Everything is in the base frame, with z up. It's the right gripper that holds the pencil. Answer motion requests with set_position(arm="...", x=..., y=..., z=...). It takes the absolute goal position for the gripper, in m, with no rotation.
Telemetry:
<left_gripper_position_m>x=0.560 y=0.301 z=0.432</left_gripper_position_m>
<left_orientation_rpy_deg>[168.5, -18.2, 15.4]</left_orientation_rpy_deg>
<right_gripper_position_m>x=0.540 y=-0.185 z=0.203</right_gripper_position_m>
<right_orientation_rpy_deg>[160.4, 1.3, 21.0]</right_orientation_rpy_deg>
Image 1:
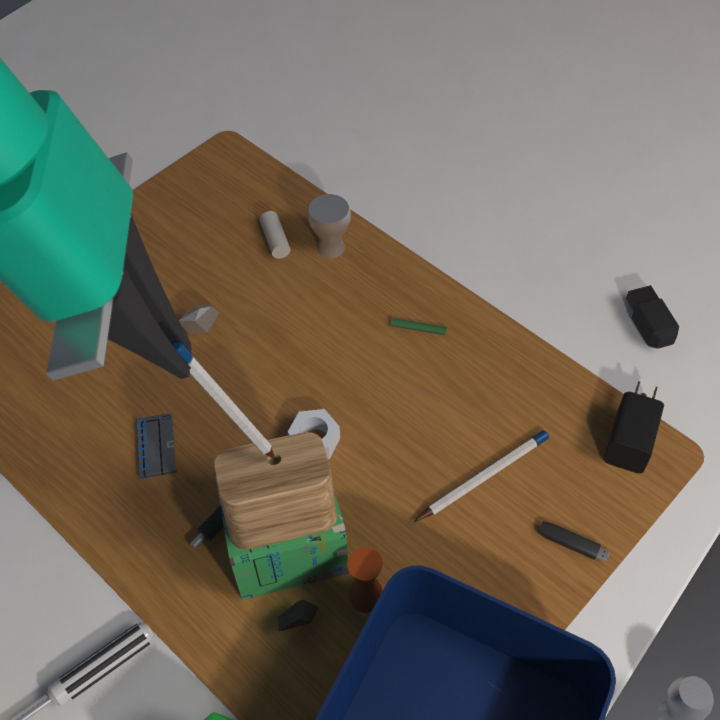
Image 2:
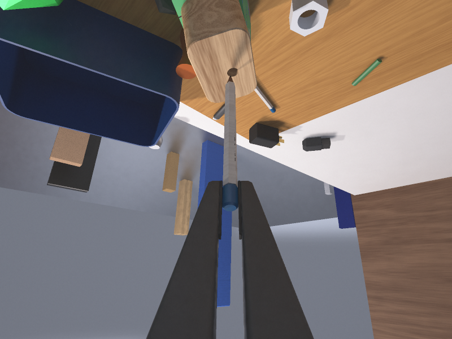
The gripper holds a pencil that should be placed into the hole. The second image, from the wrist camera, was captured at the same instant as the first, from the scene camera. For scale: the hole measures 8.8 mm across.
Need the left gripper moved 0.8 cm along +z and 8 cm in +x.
set_position(arm="left", x=0.640, y=0.301, z=0.440)
